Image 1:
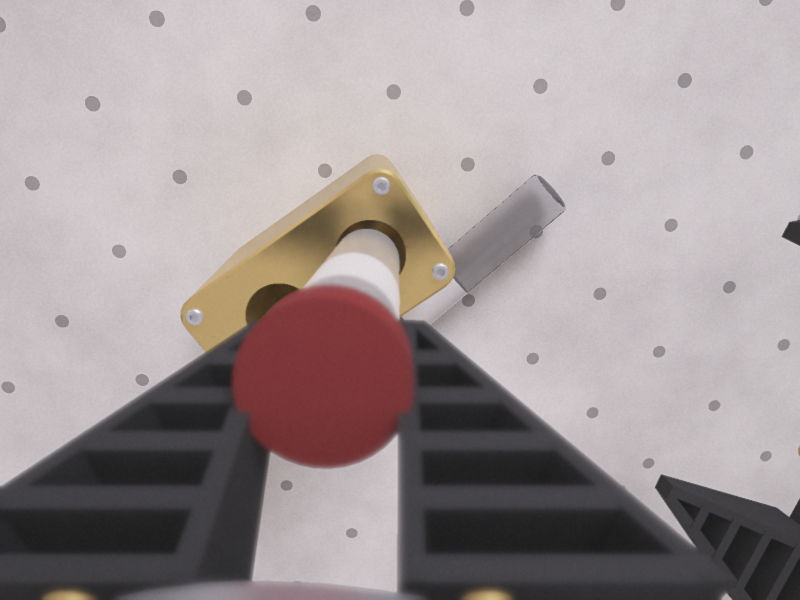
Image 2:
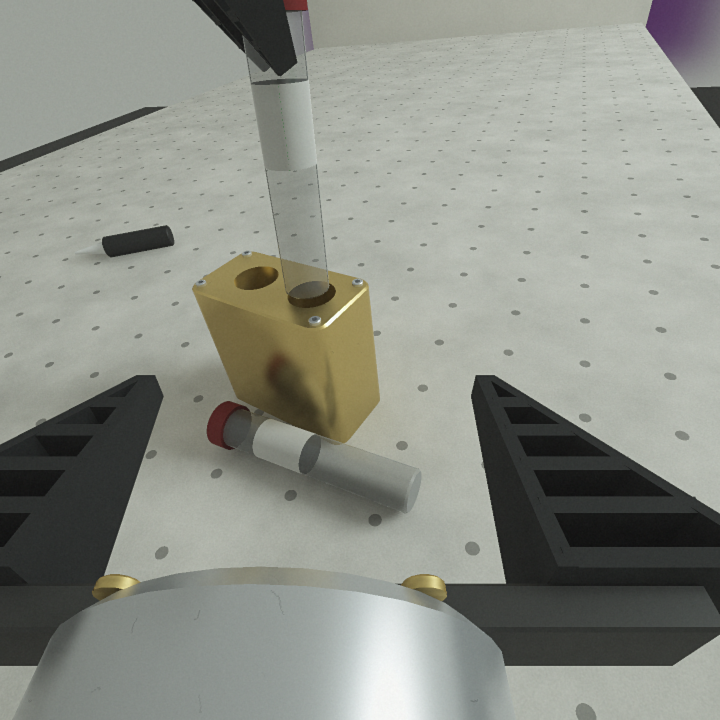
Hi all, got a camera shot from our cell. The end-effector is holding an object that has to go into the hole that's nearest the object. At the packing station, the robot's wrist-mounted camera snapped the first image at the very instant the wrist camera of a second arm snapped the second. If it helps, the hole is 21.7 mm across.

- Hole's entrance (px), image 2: (311, 293)
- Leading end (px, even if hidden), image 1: (367, 260)
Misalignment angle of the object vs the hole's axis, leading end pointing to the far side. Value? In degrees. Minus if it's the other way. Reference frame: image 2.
-4
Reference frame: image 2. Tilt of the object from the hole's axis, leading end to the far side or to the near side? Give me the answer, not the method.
Near side
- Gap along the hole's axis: 2.1 mm
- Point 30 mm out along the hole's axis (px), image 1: (370, 281)
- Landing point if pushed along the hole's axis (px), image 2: (308, 293)
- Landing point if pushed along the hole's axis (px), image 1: (367, 259)
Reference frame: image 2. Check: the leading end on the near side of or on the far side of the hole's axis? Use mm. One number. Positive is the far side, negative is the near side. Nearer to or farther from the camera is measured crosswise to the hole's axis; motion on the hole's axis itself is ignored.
0.8
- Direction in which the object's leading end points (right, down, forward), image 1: [0.00, -0.22, 0.98]
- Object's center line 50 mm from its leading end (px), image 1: (354, 295)
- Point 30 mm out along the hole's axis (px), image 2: (298, 230)
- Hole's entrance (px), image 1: (370, 255)
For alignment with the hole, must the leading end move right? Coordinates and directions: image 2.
Yes
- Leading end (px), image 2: (307, 289)
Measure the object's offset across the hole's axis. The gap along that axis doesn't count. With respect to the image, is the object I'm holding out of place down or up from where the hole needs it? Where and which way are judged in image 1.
down
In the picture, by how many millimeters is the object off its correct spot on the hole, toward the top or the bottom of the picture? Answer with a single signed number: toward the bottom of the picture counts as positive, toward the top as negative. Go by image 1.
+1.2 mm
